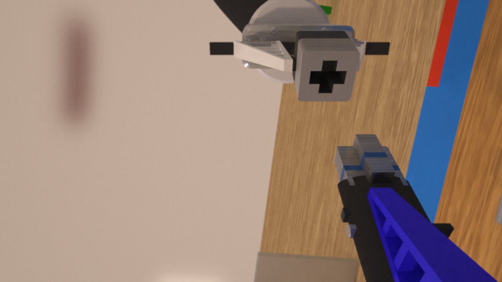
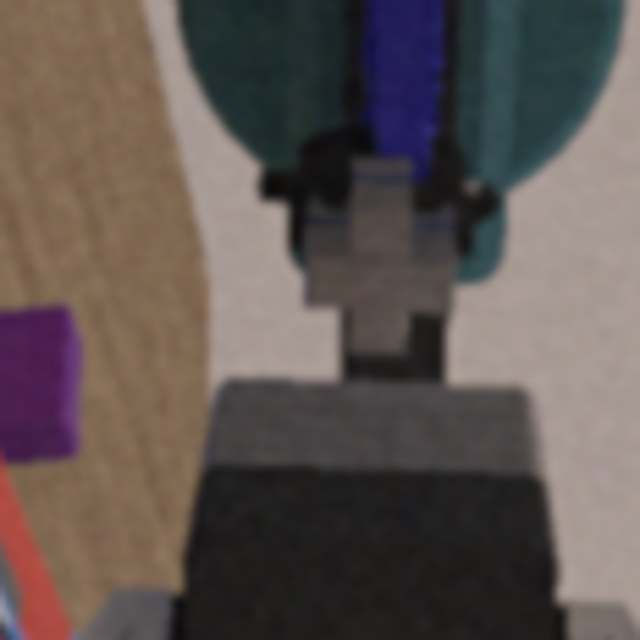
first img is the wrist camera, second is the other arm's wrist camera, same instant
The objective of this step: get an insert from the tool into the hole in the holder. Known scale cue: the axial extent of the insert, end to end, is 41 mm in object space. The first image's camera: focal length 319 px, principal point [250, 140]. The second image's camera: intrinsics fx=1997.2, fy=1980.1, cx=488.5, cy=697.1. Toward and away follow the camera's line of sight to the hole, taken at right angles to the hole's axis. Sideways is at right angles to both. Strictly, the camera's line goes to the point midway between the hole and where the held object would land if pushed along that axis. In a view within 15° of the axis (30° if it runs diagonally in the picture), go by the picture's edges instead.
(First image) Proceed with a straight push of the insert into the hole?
Yes. It's lined up and straight, so slide it straight in.
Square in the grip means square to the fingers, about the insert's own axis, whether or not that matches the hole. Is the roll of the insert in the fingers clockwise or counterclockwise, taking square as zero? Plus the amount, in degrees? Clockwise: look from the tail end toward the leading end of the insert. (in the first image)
0°
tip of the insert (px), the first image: [359, 153]
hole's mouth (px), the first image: [327, 77]
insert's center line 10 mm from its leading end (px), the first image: [369, 176]
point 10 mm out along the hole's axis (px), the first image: [332, 88]
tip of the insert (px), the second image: [379, 284]
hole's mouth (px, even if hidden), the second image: [373, 525]
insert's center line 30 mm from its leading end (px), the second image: [381, 186]
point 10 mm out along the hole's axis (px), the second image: [374, 467]
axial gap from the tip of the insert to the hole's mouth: 50.6 mm
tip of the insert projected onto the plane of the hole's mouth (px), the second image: [373, 525]
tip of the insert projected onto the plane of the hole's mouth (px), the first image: [327, 77]
